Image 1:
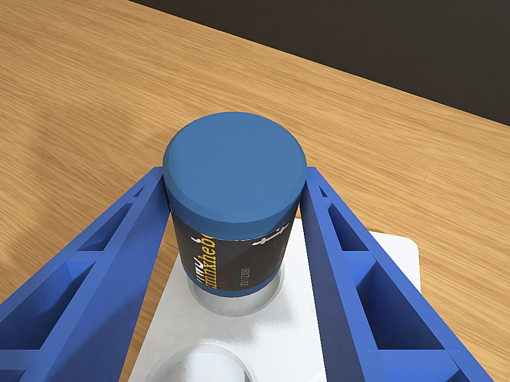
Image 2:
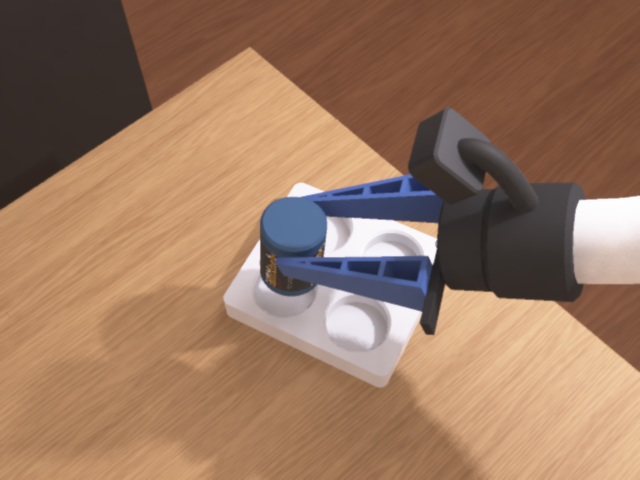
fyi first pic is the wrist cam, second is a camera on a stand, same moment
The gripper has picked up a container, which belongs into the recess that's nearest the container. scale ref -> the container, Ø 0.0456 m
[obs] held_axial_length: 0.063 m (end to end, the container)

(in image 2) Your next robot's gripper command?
Tilt the container's top 5 degrees to the left and 3 degrees nearer to the camera, pivoting on its leading end. Move the container 6 mm to the left and 2 mm further from the camera. Then guide it straight in.

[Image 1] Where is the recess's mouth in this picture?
(235, 268)

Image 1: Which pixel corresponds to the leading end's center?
(232, 249)

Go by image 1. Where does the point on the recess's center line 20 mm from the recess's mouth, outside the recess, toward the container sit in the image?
(234, 248)

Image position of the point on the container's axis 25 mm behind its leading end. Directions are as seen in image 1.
(233, 220)

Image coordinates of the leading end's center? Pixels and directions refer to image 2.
(290, 271)

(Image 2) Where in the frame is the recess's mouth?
(284, 287)

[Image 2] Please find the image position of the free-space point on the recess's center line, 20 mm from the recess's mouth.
(283, 275)

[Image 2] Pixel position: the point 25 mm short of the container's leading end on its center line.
(292, 252)

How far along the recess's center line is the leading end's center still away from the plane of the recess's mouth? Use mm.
30 mm

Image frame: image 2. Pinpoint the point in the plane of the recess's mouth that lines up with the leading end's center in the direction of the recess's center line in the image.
(292, 289)

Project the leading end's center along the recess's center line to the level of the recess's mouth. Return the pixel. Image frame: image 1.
(235, 280)
